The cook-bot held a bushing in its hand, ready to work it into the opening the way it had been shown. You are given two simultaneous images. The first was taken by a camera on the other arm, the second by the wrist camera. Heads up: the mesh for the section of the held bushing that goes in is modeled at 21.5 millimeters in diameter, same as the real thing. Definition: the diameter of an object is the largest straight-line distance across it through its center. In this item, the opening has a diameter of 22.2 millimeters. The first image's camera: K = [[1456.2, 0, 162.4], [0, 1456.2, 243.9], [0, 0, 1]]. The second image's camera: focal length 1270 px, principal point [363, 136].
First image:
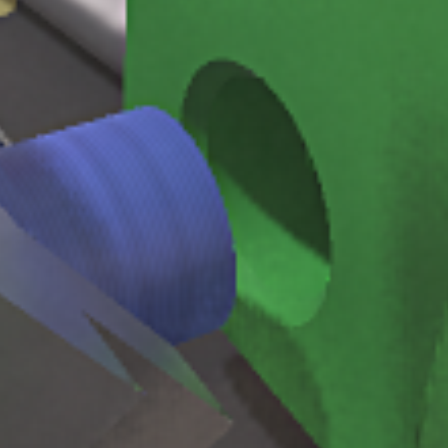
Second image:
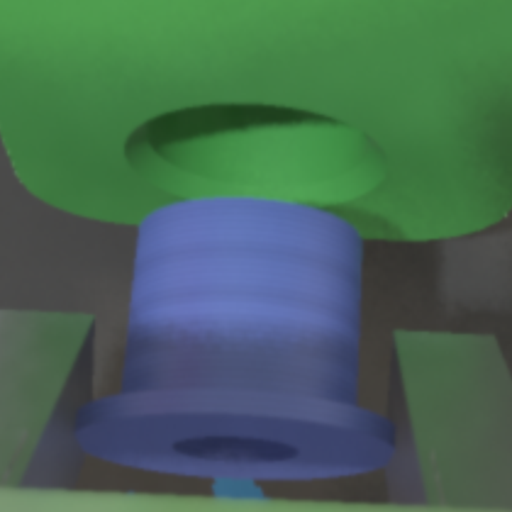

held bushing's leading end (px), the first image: [174, 220]
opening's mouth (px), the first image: [250, 195]
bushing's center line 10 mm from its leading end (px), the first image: [77, 252]
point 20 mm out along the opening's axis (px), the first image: [59, 258]
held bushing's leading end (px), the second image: [251, 239]
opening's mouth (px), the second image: [256, 162]
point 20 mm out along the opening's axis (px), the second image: [242, 358]
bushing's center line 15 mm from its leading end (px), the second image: [240, 393]
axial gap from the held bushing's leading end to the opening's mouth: 8.3 mm
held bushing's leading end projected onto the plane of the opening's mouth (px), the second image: [256, 162]
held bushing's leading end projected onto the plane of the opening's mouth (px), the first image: [250, 195]
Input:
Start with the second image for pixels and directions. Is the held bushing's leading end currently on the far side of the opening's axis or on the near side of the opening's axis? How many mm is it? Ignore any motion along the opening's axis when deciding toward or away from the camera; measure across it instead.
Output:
0.0 mm
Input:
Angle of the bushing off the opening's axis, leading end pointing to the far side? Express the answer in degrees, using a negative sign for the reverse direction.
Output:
0
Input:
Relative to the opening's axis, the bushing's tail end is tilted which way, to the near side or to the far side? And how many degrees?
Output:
0°
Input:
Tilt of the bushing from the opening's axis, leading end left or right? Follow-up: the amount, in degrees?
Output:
0°
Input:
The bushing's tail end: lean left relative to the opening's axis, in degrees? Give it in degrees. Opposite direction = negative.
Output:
0
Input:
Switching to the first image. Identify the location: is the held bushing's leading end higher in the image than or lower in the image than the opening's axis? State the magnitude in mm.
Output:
0.0 mm
